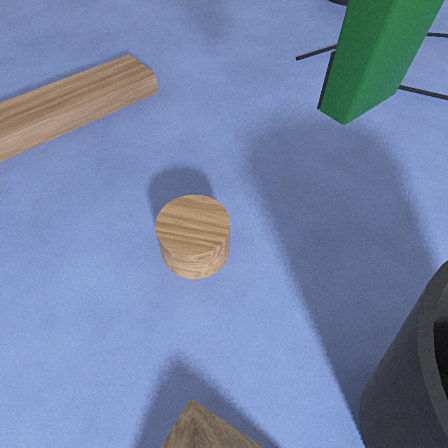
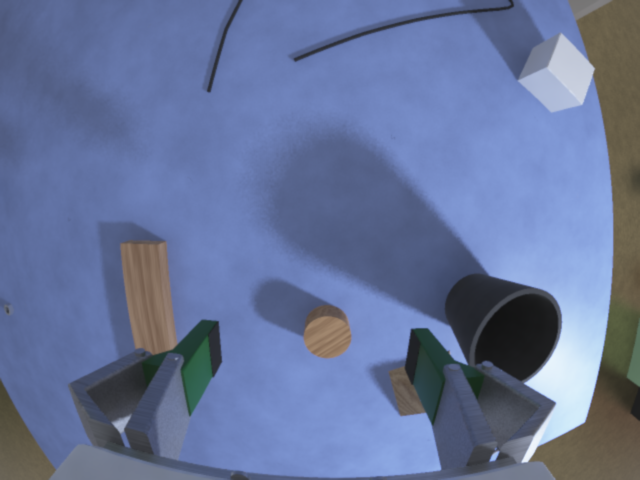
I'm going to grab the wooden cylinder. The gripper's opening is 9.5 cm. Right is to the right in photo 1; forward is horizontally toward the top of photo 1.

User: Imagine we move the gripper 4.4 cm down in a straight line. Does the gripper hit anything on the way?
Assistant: No
